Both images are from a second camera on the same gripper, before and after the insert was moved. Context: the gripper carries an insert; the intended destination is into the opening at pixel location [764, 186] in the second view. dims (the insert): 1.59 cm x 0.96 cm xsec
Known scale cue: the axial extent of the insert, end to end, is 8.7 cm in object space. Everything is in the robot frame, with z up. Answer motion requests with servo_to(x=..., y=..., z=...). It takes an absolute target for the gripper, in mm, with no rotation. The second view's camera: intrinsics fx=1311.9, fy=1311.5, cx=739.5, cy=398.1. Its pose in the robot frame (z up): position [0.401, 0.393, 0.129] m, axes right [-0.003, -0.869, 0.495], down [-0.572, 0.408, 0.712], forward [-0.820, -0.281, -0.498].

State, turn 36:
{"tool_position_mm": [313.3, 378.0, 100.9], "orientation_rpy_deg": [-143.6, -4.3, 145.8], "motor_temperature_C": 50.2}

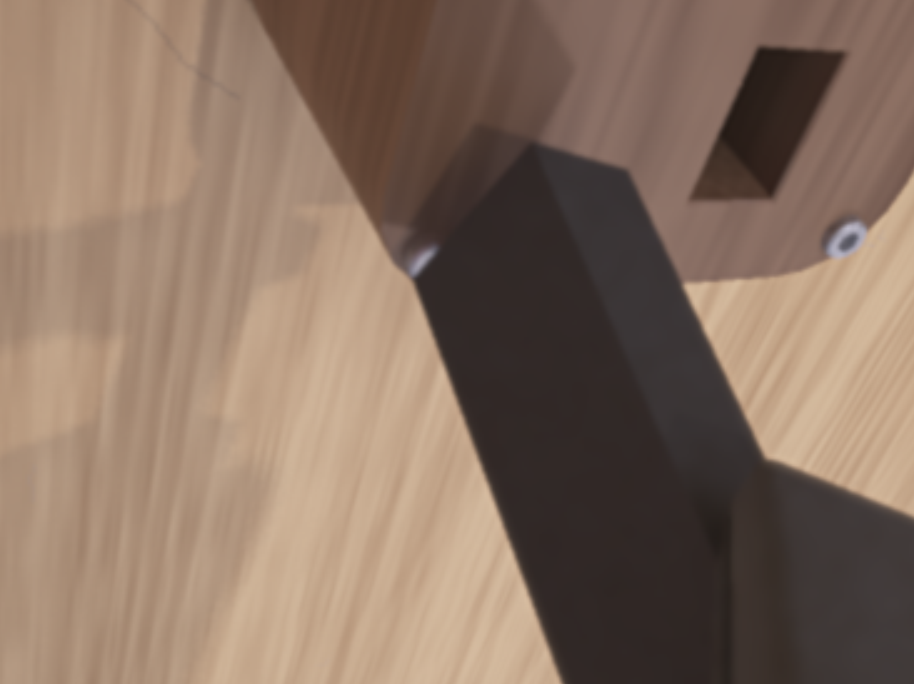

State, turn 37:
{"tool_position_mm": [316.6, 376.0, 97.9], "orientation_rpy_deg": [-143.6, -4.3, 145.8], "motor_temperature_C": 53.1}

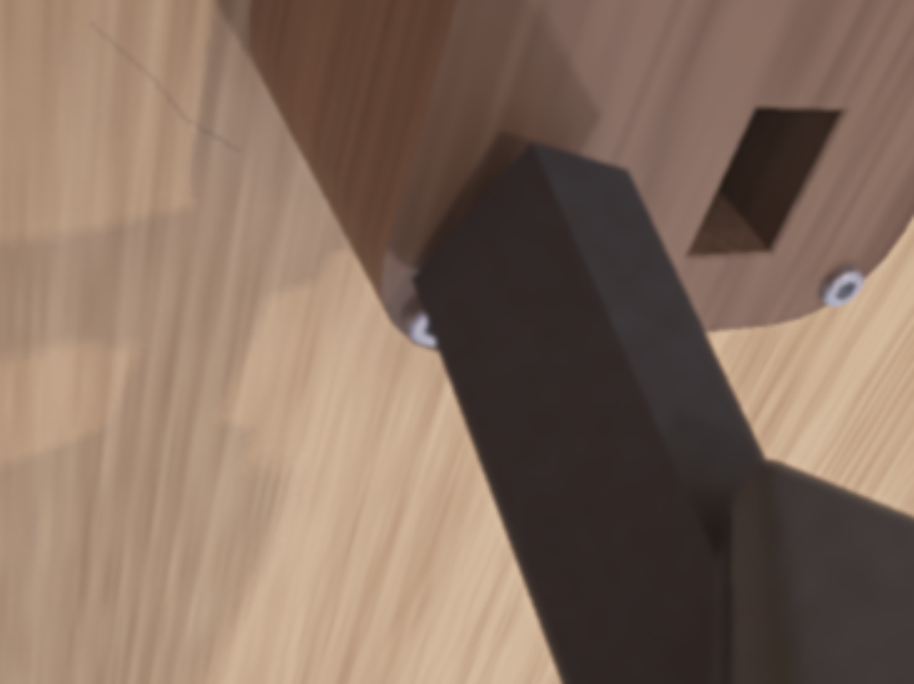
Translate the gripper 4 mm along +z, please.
servo_to(x=316.6, y=376.0, z=101.9)
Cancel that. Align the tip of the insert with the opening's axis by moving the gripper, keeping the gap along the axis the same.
servo_to(x=306.8, y=352.9, z=97.9)
